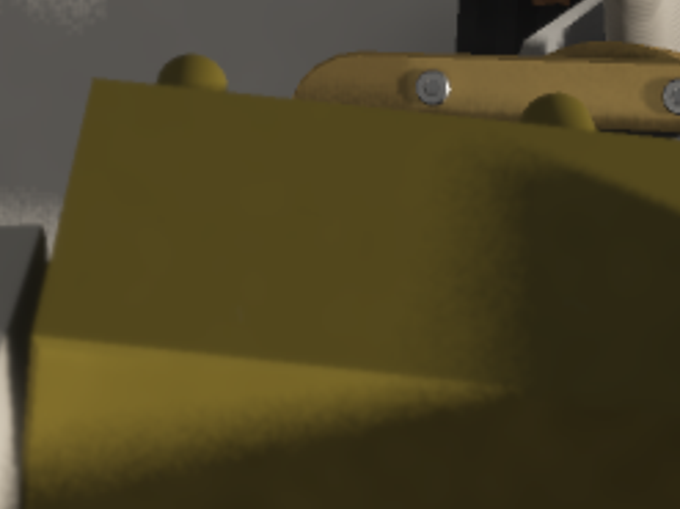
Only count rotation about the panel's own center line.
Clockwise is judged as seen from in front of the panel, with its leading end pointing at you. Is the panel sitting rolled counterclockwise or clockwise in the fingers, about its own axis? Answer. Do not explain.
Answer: Counterclockwise
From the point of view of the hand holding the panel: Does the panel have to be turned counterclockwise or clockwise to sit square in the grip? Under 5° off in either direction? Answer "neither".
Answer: Counterclockwise
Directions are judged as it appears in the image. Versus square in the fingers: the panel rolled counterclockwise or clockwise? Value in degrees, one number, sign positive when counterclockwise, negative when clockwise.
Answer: -9.2
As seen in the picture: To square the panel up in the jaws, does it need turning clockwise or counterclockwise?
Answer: Counterclockwise
